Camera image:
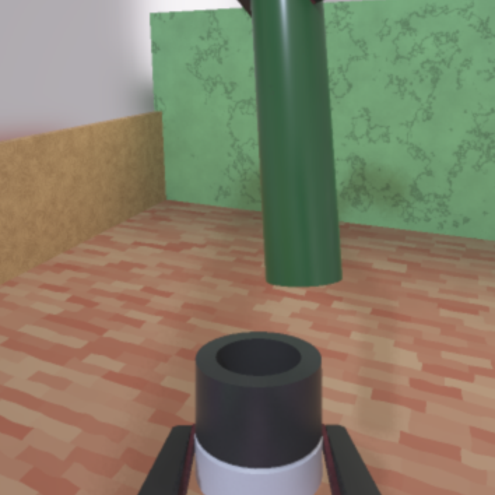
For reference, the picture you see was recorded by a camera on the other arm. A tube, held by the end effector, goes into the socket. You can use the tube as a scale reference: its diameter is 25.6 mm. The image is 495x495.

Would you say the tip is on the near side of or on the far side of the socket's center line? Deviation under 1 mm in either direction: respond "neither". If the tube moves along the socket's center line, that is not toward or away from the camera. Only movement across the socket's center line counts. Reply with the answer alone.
far side
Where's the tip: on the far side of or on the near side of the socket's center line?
far side
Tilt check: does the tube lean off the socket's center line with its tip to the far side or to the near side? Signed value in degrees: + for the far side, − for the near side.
-4
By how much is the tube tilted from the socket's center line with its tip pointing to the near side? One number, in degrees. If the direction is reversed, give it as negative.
+4
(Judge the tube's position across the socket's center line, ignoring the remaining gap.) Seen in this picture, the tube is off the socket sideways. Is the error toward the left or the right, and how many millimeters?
Toward the right, 14.5 mm
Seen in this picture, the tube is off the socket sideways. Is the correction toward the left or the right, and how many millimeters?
Toward the left, 14.5 mm
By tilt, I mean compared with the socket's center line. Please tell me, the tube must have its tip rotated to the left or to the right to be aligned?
To the left.
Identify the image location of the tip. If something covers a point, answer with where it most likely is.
(303, 278)
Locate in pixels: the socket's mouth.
(258, 355)
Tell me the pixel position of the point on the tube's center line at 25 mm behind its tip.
(299, 203)
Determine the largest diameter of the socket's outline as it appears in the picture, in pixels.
86
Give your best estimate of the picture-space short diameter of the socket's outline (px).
37
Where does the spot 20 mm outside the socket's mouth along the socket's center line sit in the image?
(258, 288)
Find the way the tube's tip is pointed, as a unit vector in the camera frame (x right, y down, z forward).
[0.05, 0.99, -0.11]
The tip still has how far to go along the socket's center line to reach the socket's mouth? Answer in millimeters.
19.7 mm
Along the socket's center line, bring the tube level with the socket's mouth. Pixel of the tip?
(304, 338)
